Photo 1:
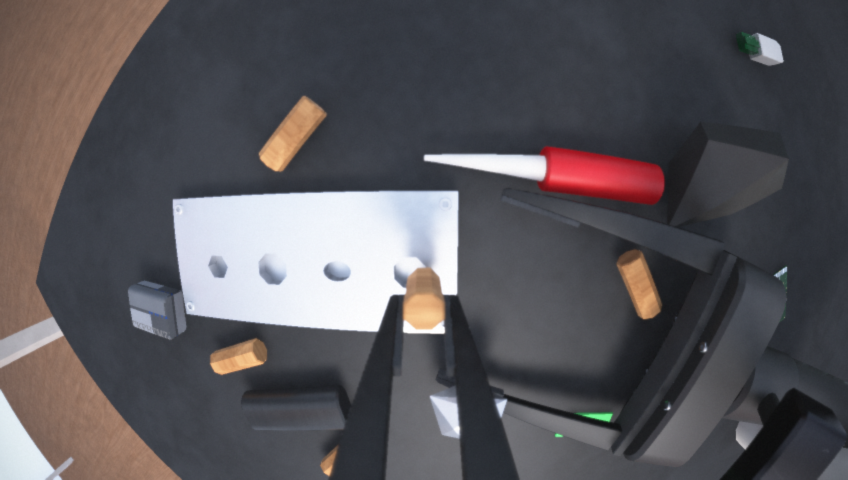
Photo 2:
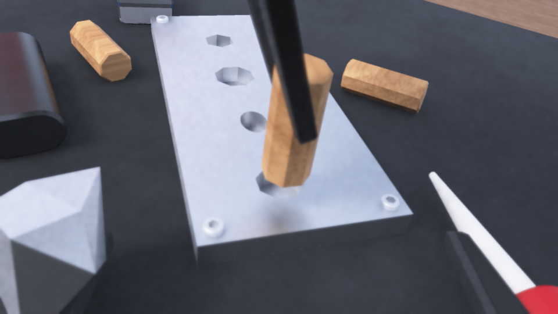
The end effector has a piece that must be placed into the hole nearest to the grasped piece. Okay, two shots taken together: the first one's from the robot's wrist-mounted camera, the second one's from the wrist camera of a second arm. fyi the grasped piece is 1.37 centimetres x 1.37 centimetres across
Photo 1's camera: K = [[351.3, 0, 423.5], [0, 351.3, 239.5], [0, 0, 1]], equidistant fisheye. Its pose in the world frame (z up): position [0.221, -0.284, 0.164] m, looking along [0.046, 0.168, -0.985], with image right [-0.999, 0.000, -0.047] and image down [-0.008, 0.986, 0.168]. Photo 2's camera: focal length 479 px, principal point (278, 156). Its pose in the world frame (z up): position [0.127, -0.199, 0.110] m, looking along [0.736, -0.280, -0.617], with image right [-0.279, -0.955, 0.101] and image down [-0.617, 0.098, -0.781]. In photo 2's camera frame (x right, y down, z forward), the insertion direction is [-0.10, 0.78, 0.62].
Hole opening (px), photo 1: (409, 273)
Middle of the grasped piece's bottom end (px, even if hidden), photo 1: (424, 282)
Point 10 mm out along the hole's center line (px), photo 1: (407, 279)
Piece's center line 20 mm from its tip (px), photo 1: (424, 297)
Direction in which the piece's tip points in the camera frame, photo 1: [0.00, -0.16, 0.99]
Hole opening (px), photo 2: (279, 181)
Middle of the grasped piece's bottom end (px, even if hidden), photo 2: (285, 172)
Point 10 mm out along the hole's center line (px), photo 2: (283, 157)
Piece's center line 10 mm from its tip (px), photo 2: (289, 146)
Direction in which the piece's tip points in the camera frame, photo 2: [-0.12, 0.75, 0.65]
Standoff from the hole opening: 10.2 mm
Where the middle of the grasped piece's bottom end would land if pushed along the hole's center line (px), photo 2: (281, 197)
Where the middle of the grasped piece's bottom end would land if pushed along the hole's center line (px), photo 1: (425, 276)
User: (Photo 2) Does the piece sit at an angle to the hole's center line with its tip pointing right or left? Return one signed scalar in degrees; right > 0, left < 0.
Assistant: -2
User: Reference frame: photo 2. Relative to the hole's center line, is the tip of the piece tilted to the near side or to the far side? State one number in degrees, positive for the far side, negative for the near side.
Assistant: 2
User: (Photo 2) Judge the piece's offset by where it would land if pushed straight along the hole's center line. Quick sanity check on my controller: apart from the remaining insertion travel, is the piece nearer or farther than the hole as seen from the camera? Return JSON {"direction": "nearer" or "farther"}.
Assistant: {"direction": "nearer"}
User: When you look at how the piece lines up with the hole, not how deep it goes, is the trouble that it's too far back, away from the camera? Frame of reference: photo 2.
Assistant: No
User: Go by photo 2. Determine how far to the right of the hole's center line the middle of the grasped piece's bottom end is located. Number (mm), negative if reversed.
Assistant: 1.3
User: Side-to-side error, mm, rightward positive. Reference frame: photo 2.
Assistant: 1.3 mm
